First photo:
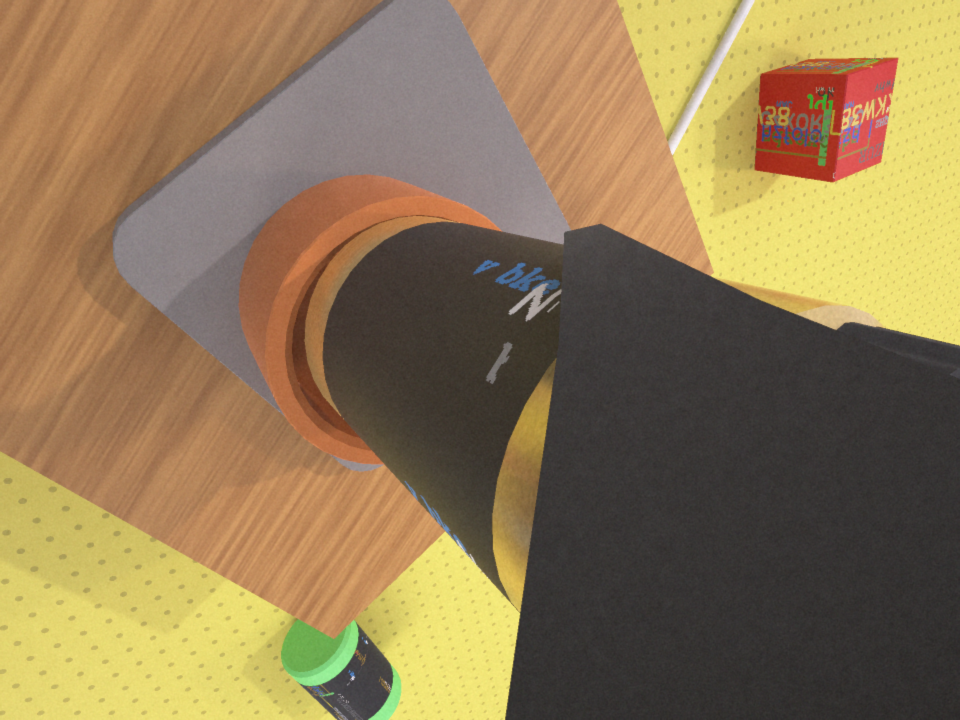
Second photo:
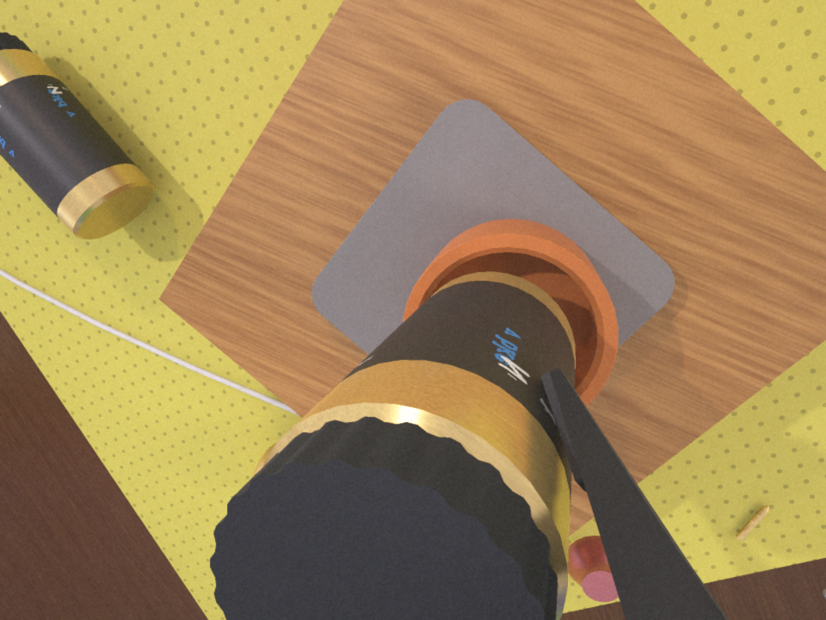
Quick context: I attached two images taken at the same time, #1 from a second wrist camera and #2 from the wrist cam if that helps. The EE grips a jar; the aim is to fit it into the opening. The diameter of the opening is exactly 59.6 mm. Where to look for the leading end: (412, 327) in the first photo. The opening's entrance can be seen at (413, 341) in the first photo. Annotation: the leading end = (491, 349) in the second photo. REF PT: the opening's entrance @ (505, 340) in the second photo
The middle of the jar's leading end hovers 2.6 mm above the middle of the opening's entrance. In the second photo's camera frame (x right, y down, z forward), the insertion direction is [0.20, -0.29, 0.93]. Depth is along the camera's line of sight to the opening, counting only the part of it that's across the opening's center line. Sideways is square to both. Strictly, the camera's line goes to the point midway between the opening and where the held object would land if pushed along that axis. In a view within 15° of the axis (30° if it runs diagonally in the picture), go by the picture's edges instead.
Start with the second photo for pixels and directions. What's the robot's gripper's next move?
Tilt the jar's rear end 6 degrees to the right, pivoting on its leading end. Shift the jar 4.2 mm to the right and 2.9 mm toward the viewer. Then slide it straight in.
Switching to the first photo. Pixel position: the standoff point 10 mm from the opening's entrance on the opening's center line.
(429, 356)
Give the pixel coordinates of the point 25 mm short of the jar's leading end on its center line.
(462, 356)
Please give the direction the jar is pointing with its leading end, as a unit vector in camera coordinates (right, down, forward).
[-0.52, -0.29, 0.81]
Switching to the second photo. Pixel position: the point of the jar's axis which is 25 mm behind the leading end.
(478, 378)
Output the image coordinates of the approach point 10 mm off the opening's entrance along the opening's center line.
(504, 351)
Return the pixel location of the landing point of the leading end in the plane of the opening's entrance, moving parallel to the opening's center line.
(492, 346)
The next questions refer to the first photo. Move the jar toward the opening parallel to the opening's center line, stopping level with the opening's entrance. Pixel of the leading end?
(408, 323)
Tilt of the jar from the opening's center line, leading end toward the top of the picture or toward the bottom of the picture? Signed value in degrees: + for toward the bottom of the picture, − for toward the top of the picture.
+5
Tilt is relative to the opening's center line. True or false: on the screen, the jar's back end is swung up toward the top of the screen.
True
